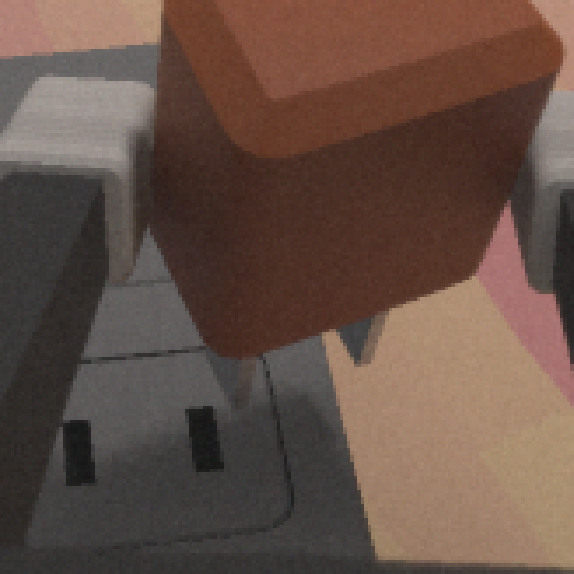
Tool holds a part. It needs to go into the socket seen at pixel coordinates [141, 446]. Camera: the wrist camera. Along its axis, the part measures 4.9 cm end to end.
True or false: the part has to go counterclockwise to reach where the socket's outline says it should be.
False.

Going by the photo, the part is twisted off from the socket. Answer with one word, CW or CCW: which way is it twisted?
CCW

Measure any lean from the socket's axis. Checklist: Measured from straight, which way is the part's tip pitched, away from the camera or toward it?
The tip is pitched 4° away from the camera.

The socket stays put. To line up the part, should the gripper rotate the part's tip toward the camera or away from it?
Rotate the tip 4° toward the camera.

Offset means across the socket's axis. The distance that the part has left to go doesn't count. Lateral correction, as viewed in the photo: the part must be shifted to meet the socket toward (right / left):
Left

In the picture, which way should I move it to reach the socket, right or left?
left

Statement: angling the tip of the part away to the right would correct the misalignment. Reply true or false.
true

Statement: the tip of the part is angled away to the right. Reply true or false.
false

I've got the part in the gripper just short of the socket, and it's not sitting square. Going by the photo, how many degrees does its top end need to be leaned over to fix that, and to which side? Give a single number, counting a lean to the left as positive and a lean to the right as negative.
7°

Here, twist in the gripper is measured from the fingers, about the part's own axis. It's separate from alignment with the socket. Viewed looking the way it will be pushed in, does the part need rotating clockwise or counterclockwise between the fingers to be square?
clockwise

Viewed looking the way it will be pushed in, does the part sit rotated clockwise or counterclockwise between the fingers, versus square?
counterclockwise

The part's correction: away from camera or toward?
Toward the camera.

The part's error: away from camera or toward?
Away from the camera.
